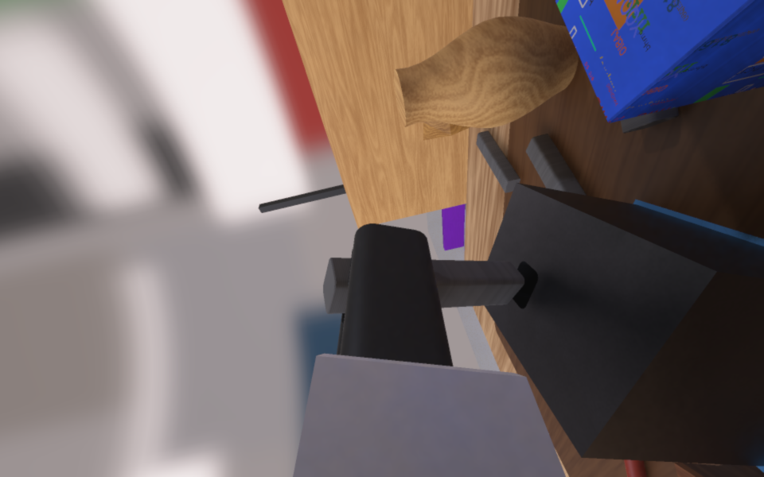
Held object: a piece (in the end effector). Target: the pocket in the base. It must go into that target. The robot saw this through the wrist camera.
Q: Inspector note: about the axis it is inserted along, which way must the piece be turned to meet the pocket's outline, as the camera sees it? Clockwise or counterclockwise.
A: counterclockwise

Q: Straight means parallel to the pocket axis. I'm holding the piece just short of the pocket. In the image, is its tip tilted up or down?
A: Up

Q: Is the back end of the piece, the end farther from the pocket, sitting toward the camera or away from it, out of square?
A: Toward the camera

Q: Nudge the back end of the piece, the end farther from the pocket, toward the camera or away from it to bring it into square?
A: Away from it
